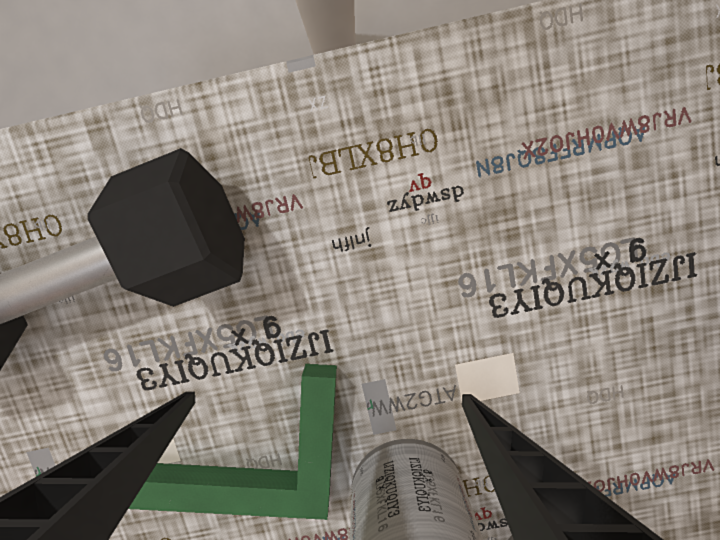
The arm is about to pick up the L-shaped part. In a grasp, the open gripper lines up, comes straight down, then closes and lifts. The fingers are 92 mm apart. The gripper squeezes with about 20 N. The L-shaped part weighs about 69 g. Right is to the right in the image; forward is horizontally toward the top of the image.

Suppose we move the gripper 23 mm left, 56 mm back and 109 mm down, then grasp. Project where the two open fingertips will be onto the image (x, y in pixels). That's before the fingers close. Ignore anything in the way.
[232, 394] and [378, 395]

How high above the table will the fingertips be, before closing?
4 mm

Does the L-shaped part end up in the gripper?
Yes

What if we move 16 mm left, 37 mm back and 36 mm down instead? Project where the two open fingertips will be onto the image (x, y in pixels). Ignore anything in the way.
[196, 434] and [401, 436]

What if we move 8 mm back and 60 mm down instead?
[244, 352] and [431, 353]

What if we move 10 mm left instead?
[166, 397] and [433, 399]

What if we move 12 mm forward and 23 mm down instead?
[215, 339] and [449, 341]

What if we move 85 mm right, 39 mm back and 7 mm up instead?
[441, 511] and [705, 513]

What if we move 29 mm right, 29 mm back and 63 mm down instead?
[305, 388] and [486, 390]

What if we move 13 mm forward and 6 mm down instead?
[199, 355] and [459, 358]

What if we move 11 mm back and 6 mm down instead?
[204, 417] and [456, 419]
